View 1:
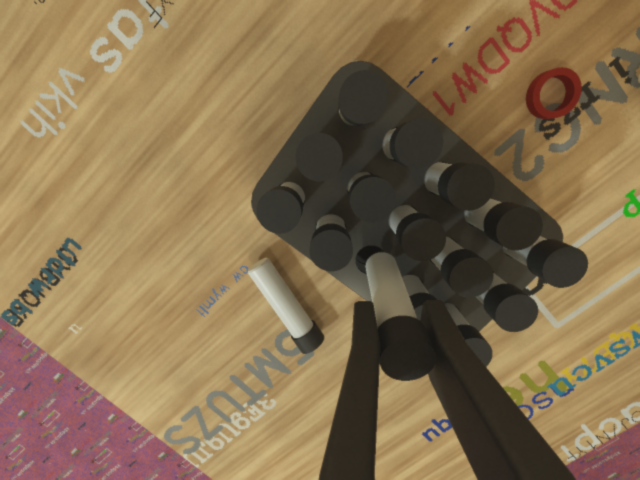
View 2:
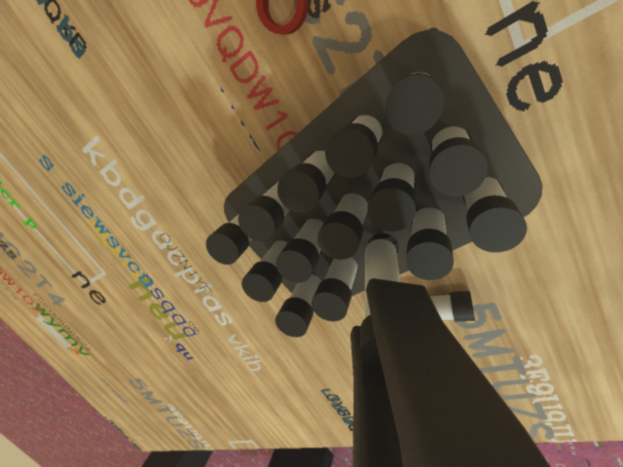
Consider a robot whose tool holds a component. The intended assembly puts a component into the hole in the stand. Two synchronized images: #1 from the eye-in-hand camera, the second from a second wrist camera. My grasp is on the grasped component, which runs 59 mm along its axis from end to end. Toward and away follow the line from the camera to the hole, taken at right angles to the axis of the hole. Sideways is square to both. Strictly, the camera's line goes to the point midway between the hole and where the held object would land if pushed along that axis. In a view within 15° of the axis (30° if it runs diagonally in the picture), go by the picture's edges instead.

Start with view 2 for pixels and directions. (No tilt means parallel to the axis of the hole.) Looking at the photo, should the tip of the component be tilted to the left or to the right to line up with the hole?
To the right.

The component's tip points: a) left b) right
a

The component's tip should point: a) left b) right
b

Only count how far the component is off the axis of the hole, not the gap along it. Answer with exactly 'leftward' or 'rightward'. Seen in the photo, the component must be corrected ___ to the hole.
rightward

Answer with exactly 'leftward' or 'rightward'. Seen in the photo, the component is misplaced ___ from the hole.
leftward

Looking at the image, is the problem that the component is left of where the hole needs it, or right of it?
It's left of it.

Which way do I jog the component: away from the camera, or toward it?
away

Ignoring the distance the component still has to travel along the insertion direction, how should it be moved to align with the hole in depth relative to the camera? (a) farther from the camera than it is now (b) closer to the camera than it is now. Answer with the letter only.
a
